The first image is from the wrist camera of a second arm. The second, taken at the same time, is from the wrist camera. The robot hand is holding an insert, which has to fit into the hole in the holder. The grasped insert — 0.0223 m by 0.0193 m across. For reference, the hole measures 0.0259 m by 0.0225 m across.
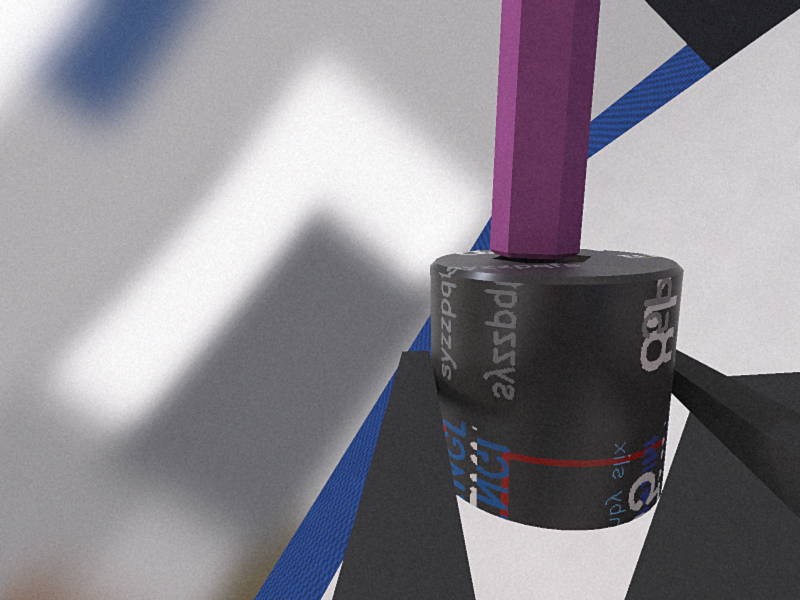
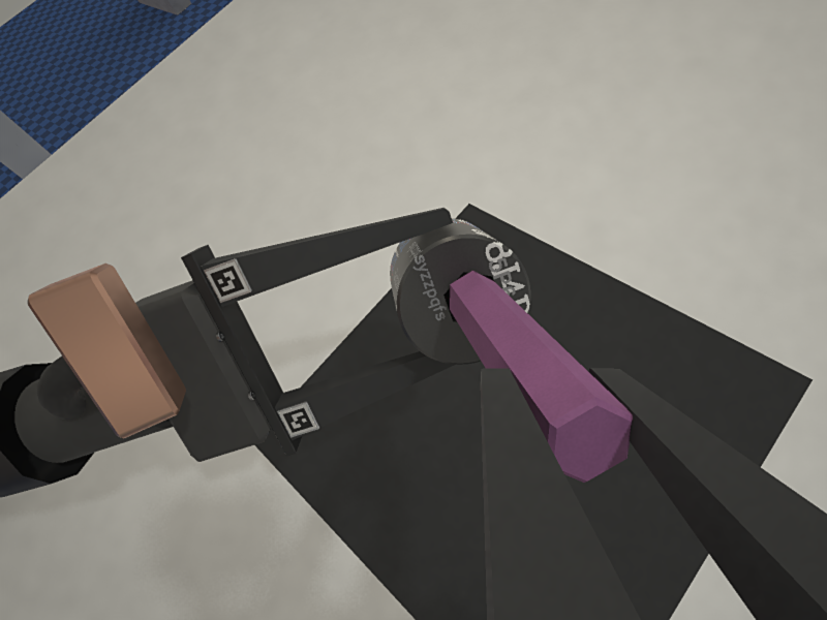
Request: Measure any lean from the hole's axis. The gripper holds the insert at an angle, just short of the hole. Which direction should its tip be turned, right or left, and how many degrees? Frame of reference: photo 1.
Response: Right, 1.7 degrees

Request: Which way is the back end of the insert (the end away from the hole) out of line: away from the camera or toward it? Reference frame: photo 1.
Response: Away from the camera

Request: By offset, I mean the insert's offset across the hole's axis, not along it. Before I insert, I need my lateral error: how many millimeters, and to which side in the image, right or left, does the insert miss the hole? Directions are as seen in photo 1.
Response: 2 mm, left

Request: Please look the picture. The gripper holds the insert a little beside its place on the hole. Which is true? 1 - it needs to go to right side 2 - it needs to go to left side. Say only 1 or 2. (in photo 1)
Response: 1

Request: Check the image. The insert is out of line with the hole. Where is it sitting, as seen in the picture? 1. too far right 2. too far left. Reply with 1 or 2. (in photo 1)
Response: 2
